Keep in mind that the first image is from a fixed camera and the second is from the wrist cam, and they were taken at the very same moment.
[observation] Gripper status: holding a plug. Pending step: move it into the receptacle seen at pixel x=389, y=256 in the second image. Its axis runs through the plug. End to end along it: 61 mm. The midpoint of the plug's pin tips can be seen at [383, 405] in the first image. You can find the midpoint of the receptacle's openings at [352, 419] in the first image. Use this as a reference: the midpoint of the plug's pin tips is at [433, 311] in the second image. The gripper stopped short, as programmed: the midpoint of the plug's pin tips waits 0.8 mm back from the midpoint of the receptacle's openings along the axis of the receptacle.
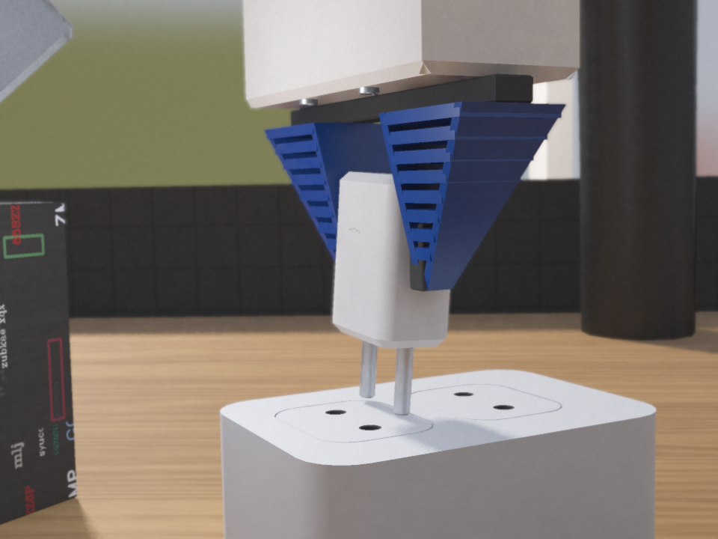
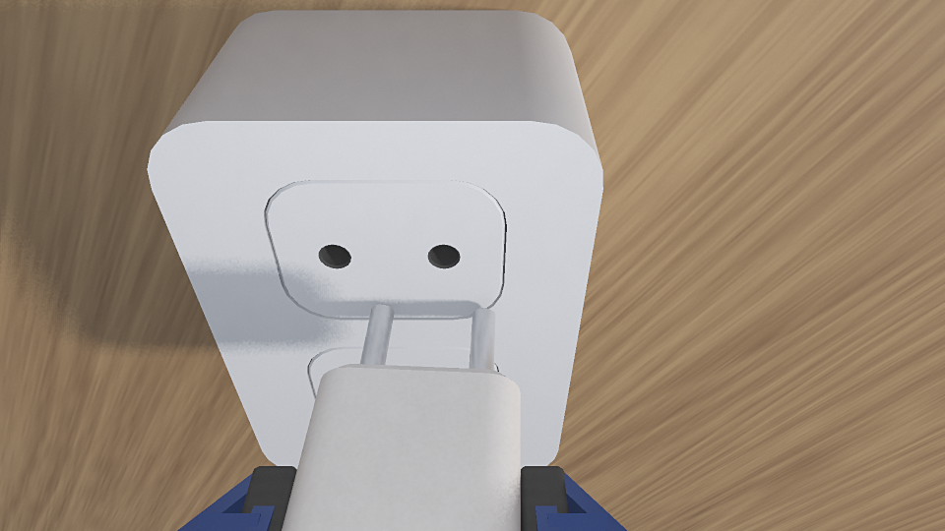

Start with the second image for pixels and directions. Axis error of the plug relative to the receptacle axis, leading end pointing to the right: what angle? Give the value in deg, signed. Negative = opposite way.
+2
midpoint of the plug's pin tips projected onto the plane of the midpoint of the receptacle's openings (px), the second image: [433, 308]
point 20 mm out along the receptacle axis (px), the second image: [376, 345]
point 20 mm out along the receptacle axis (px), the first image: [350, 342]
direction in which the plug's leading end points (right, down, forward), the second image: [0.05, -0.72, 0.69]
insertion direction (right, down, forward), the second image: [0.00, -0.68, 0.74]
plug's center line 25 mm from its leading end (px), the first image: [389, 312]

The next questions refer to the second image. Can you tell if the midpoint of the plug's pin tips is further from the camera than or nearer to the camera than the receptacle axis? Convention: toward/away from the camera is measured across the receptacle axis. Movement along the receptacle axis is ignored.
further

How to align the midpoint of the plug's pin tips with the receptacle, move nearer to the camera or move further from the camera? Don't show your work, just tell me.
nearer
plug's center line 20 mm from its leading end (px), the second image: [422, 404]
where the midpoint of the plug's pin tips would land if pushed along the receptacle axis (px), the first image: [383, 407]

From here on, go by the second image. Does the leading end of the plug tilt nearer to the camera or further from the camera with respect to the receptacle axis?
nearer
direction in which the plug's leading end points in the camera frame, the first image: [-0.05, 0.99, 0.11]
